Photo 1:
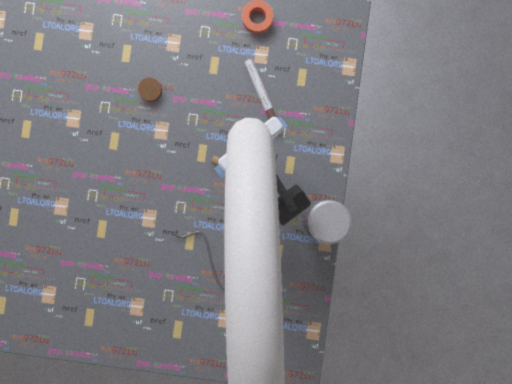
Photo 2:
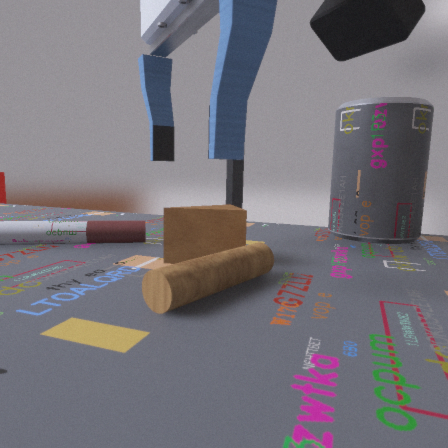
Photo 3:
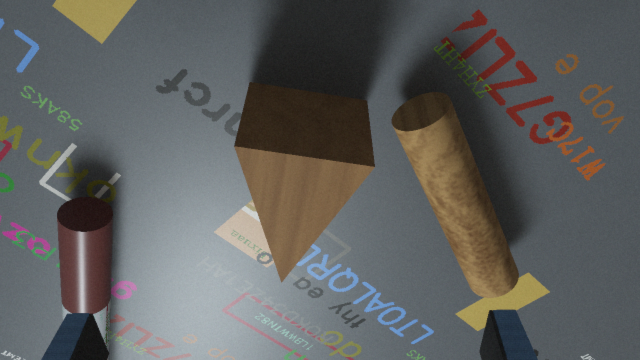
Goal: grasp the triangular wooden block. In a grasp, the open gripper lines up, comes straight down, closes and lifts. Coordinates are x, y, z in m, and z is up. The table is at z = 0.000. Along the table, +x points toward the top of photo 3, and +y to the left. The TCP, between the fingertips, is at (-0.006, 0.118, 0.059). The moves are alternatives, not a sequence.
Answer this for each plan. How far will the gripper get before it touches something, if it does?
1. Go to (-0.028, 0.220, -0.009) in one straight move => About 0.050 m
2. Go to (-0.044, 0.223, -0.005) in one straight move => About 0.056 m
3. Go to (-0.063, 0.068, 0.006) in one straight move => All the way
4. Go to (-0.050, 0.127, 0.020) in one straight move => All the way
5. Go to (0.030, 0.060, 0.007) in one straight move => About 0.048 m
